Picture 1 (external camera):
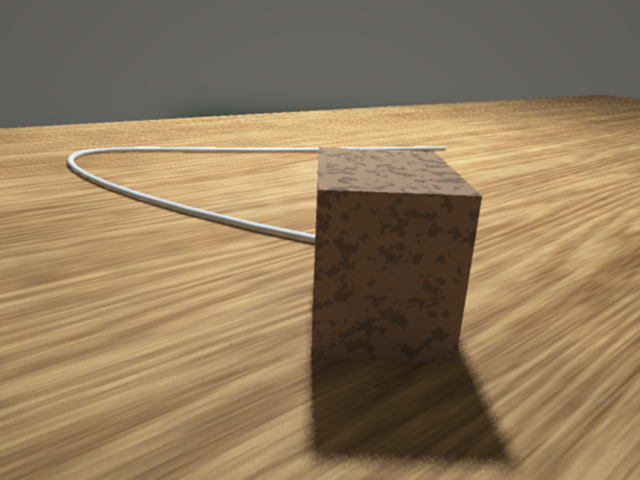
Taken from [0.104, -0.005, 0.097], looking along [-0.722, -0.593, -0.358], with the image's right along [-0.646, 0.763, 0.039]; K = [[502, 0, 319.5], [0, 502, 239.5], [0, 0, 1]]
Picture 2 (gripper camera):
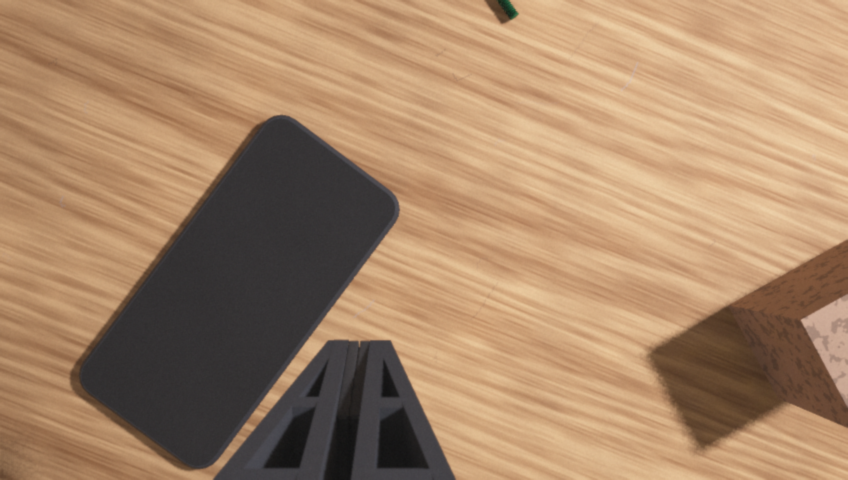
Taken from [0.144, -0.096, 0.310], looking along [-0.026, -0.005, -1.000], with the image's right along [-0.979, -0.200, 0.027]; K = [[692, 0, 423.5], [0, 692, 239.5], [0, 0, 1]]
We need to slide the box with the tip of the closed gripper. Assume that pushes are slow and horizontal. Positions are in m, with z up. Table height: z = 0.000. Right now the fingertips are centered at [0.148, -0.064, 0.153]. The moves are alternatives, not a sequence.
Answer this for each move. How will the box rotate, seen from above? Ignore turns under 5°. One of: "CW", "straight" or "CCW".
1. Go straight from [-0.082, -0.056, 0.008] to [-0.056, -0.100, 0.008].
CCW
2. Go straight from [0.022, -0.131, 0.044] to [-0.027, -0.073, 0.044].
CCW
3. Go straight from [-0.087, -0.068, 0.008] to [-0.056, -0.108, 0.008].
CCW
